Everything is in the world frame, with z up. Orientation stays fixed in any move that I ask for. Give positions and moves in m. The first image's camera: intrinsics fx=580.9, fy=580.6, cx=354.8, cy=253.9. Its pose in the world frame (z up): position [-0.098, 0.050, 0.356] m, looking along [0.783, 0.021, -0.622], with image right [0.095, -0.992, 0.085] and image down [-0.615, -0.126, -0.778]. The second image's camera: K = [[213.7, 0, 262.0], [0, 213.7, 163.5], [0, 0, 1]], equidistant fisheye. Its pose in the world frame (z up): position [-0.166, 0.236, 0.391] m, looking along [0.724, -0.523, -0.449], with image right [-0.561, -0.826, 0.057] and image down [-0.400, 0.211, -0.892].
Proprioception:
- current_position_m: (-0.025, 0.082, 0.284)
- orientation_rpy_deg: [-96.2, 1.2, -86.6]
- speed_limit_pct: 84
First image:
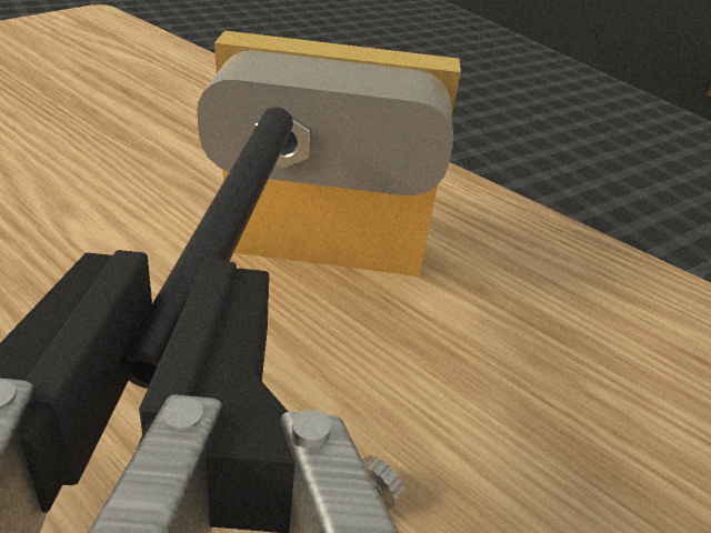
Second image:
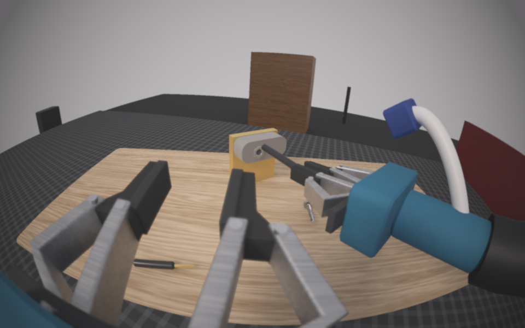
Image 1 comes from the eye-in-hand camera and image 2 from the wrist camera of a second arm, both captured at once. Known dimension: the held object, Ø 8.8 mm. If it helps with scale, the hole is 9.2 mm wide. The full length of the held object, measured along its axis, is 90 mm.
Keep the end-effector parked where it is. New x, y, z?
(-0.025, 0.082, 0.284)
